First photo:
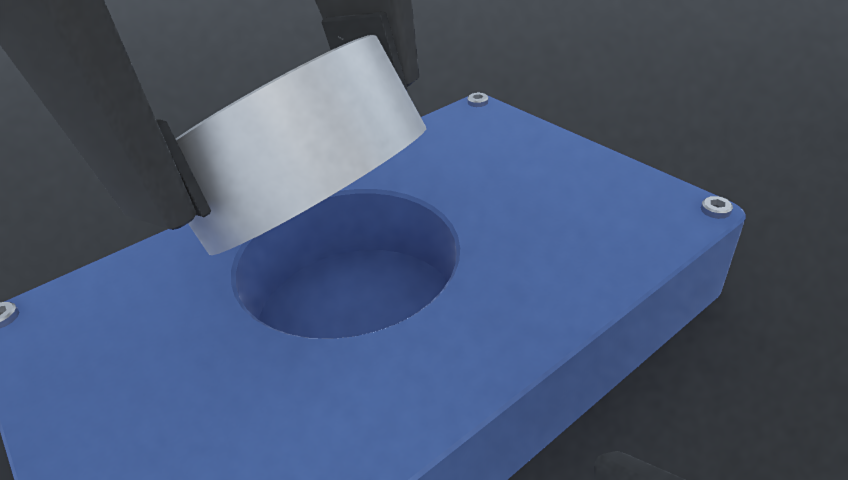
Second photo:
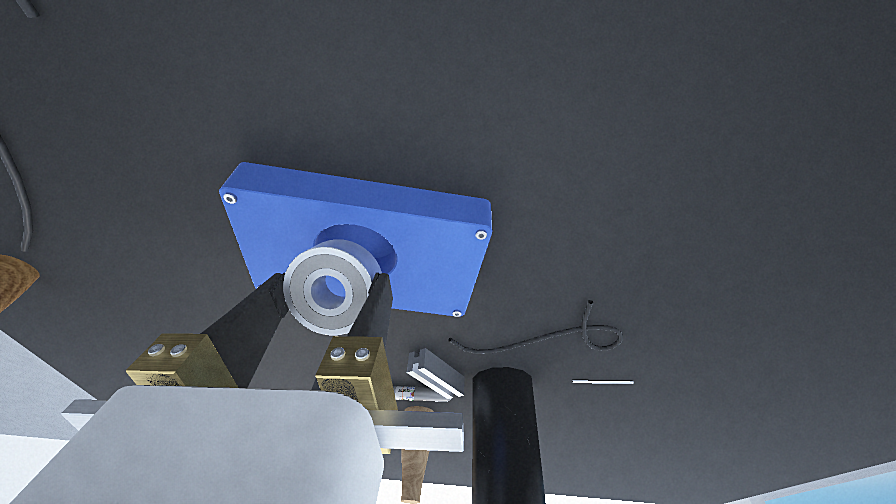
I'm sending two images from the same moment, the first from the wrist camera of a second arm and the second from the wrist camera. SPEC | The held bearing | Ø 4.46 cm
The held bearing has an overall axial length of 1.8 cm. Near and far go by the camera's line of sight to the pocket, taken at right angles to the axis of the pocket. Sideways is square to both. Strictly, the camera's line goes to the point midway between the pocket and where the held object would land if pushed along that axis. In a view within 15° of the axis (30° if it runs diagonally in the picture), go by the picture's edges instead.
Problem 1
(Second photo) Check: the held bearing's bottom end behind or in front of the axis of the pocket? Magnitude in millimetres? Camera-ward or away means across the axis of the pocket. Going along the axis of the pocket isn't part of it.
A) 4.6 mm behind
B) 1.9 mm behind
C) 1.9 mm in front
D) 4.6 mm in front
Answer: B
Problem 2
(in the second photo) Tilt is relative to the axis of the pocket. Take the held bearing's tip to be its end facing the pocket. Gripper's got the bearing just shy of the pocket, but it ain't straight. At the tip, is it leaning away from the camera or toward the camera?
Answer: Away
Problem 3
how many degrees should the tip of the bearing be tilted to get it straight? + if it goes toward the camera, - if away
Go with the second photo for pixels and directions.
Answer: +31°
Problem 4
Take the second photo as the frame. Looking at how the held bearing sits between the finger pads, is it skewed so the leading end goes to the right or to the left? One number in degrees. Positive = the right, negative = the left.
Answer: -1
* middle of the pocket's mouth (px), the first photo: (346, 253)
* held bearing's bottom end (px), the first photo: (319, 188)
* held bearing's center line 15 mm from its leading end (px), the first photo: (274, 114)
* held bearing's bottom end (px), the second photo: (341, 281)
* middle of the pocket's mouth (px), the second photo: (355, 255)
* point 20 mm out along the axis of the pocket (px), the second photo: (347, 283)
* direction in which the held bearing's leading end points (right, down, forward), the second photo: [0.07, -0.23, 0.97]
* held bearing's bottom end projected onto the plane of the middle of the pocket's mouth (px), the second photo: (349, 255)
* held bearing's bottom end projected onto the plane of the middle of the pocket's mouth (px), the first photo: (334, 263)
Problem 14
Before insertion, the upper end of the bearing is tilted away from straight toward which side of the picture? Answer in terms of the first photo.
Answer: Left
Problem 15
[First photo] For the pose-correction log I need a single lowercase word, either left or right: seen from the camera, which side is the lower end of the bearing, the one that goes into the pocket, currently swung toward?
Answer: right
